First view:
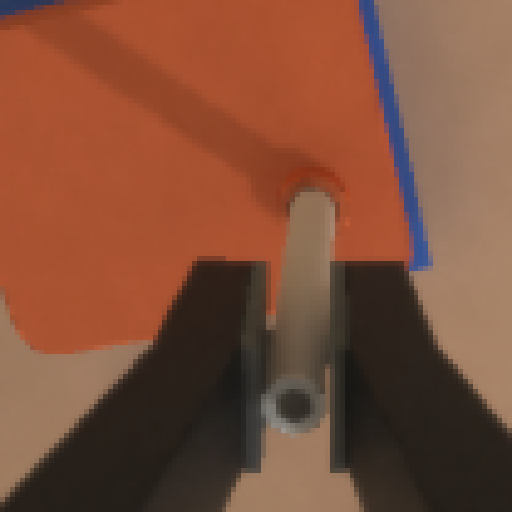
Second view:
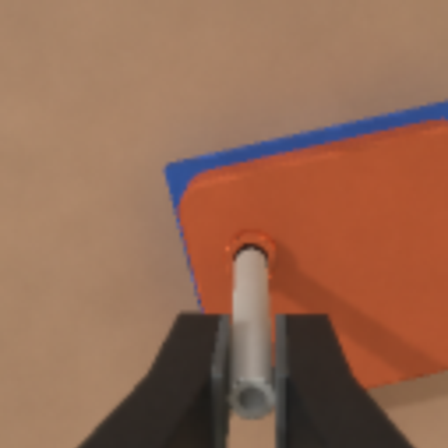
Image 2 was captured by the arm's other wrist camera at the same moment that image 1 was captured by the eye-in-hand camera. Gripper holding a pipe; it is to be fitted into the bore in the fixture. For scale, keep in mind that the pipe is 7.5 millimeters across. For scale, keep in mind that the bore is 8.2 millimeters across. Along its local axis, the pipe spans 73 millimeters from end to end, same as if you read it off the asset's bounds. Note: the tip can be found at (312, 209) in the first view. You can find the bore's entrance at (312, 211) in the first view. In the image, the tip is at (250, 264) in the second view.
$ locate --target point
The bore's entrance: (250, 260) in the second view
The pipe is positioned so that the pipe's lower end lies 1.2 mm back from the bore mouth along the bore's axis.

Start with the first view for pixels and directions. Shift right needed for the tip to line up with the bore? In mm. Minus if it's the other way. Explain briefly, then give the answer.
Tip at (312, 209), bore at (312, 211)
Gap along the axis ≈ 1.2 mm
Pushed straight in, it lands at (312, 207)
Its miss has a component of 0.1 px left
Scale that way ≈ 5.82 px/mm
Offset = 0.1 / 5.82 = 0.0 mm
Final answer: 0.0
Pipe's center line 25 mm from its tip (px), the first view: (307, 260)
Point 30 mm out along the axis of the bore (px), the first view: (311, 273)
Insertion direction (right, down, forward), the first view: [0.00, -0.20, 0.98]
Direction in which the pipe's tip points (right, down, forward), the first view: [0.02, -0.20, 0.98]
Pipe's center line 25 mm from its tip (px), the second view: (251, 298)
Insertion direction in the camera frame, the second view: [0.00, -0.20, 0.98]
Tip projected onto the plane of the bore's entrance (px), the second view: (251, 263)
